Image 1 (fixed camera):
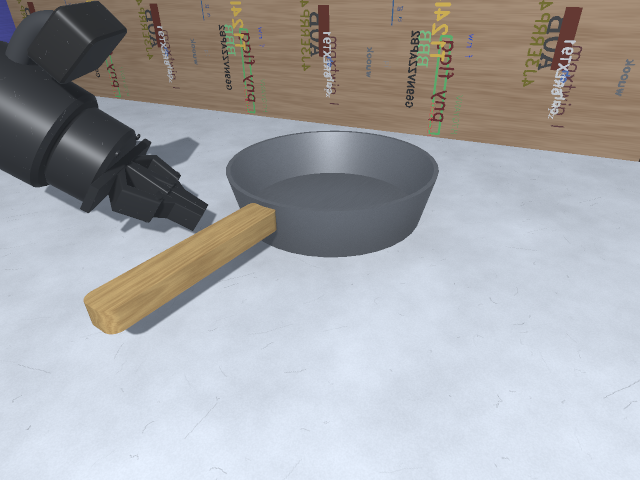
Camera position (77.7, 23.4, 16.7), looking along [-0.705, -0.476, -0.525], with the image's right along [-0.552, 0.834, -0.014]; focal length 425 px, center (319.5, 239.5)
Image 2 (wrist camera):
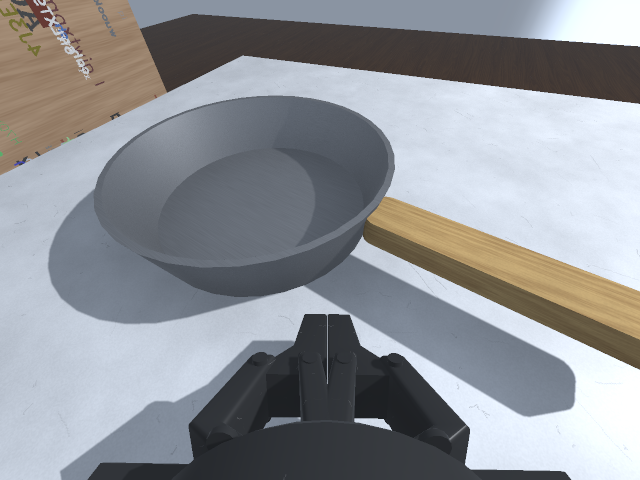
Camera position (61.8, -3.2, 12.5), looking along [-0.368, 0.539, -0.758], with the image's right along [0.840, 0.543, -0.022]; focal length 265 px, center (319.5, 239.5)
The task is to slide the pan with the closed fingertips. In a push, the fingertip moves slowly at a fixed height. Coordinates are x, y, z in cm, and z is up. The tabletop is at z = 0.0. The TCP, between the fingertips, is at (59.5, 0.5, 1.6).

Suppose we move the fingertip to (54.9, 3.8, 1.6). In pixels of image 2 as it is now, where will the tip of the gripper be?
(288, 237)

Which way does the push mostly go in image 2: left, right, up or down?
up

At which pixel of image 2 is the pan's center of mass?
(270, 194)

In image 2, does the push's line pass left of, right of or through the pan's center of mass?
Through it

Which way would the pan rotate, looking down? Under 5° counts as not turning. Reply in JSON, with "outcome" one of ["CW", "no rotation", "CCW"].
{"outcome": "no rotation"}

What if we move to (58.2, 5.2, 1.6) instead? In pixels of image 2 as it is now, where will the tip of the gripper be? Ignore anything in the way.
(353, 244)

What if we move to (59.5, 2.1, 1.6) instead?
(346, 300)
